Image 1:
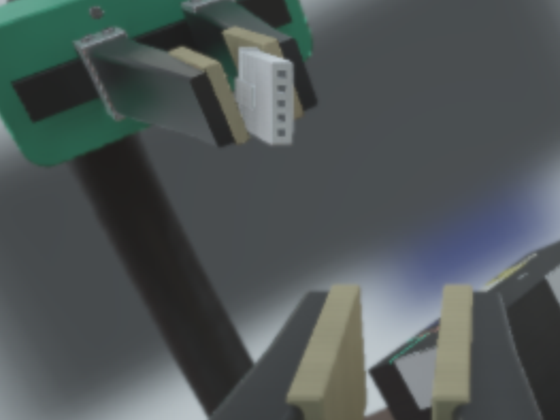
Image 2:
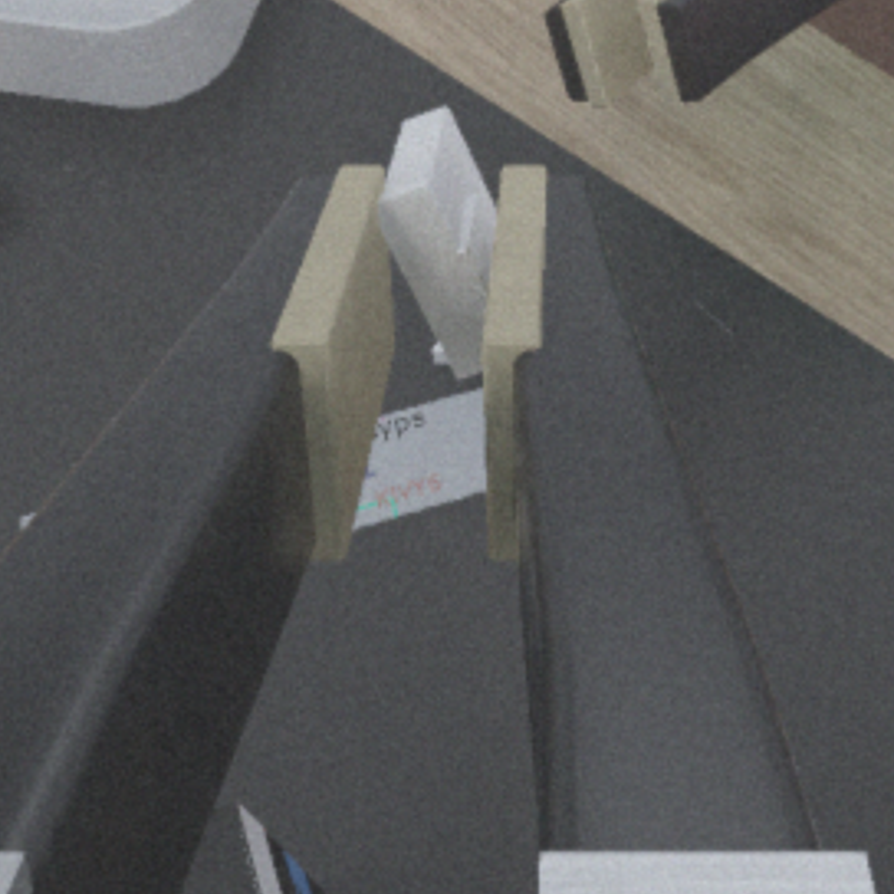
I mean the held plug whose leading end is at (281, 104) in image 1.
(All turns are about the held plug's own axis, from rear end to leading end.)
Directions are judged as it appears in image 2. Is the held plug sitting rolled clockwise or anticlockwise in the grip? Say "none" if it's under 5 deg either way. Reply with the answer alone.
Anticlockwise
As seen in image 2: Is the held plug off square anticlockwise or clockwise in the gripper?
Anticlockwise
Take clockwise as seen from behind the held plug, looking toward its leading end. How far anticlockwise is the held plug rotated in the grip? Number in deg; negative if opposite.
21.7
